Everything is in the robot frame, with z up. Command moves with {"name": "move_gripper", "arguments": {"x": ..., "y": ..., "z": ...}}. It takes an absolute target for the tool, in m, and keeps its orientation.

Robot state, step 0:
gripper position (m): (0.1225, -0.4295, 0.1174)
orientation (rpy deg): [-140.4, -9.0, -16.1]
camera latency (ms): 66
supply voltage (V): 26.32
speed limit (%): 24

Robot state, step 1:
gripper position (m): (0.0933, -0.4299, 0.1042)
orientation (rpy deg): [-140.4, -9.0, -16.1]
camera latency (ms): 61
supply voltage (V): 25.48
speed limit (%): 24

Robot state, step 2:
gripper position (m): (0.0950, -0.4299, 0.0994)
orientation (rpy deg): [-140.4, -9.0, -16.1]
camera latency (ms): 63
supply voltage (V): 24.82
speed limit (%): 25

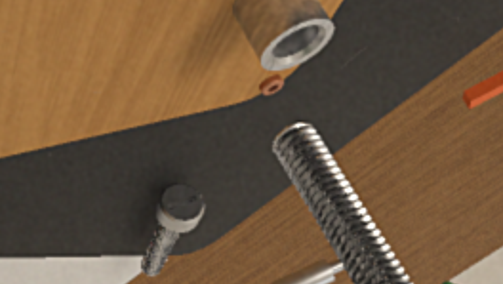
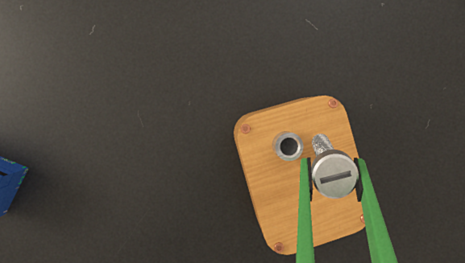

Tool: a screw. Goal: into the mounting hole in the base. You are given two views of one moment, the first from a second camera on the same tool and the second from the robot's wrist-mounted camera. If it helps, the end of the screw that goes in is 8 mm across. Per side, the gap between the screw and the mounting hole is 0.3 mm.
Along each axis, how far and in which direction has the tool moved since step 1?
(0.0017, 0.0000, -0.0048)
